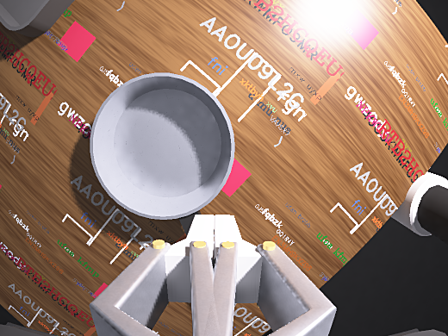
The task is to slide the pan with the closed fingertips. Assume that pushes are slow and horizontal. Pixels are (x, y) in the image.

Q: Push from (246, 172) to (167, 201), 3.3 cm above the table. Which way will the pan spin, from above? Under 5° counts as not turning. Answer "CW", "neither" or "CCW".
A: CW
